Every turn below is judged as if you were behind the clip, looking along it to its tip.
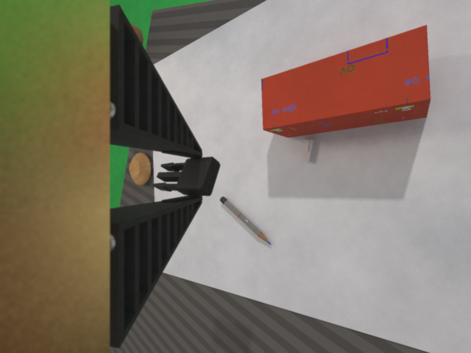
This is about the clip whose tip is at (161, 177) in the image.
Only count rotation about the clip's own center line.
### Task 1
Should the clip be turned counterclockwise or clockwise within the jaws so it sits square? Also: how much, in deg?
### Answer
Counterclockwise, 26.4°
